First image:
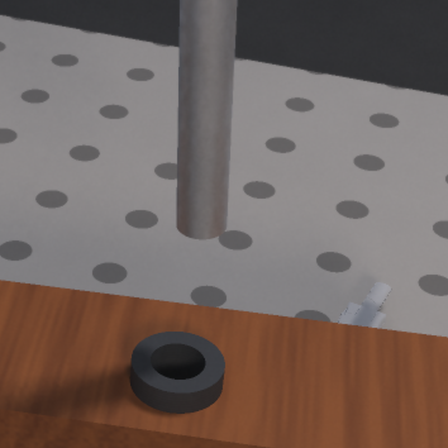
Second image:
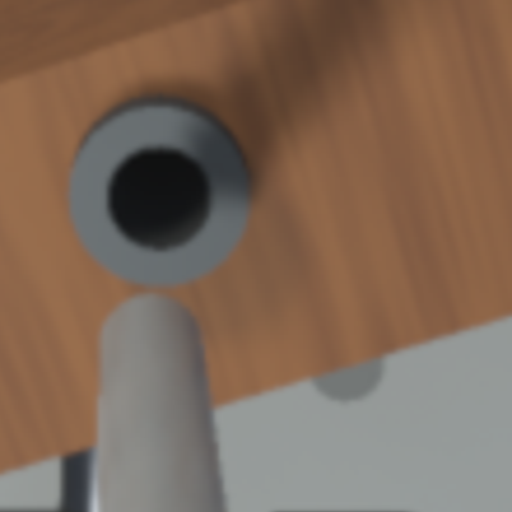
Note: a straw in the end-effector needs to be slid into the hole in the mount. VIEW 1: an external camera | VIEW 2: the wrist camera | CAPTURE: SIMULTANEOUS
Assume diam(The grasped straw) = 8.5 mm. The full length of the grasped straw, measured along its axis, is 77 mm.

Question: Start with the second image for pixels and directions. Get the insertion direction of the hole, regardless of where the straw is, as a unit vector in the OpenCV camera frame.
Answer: [-0.02, -0.48, 0.88]
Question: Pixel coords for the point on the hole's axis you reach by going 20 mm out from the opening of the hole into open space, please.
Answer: [155, 264]
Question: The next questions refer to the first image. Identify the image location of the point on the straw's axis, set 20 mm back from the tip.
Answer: [204, 122]
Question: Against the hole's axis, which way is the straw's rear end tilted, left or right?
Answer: left
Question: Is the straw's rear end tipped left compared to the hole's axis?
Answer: yes
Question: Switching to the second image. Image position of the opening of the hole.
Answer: [159, 198]
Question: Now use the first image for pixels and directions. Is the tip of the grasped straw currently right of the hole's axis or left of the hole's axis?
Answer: right
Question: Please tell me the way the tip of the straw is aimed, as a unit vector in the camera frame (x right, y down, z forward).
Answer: [0.04, 0.80, 0.60]
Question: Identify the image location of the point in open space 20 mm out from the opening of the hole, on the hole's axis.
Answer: [185, 271]
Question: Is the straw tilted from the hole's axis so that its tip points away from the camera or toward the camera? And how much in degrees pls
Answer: 1 deg away
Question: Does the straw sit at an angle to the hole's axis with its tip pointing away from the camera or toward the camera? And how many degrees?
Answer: 1 deg away
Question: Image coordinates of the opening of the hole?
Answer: [178, 361]
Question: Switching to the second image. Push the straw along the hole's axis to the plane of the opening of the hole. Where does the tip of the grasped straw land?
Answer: [156, 247]
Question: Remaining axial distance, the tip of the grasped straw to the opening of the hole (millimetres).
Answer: 27 mm
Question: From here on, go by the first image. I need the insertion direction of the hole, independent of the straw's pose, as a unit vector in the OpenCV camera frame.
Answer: [-0.01, 0.81, 0.58]
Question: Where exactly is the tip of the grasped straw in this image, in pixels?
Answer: [201, 224]
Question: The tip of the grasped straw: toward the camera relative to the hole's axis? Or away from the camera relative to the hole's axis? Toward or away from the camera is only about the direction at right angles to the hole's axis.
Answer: away
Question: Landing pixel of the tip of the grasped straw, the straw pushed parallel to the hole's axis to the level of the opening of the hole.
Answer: [190, 347]
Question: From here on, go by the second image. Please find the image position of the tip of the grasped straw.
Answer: [151, 344]
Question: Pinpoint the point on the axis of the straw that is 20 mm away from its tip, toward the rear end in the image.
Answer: [156, 426]
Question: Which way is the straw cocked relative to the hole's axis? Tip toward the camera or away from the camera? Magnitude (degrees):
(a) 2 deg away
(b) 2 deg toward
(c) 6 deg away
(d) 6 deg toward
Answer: a
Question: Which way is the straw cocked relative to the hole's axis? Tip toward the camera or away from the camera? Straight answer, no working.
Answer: away
